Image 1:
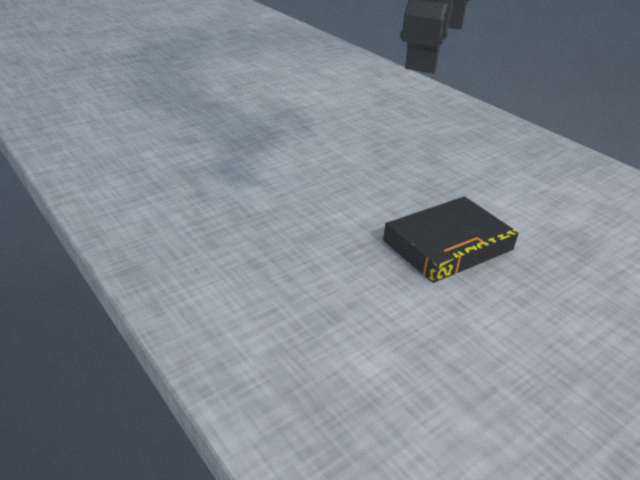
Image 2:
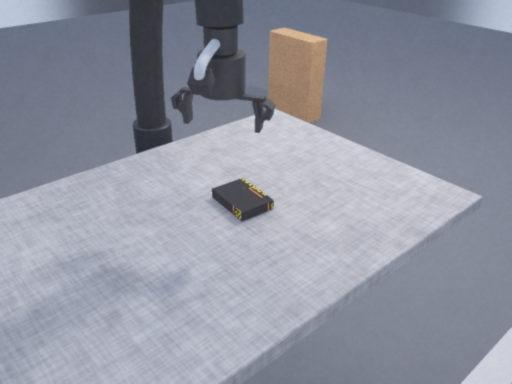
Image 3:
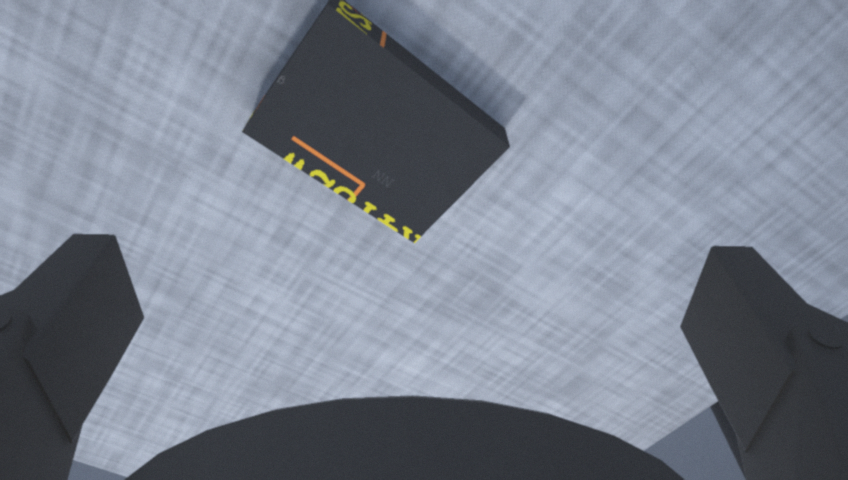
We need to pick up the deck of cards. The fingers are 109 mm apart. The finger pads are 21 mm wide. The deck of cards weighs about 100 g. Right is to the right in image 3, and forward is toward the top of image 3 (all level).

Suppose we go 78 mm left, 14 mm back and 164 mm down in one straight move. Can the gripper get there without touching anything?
No
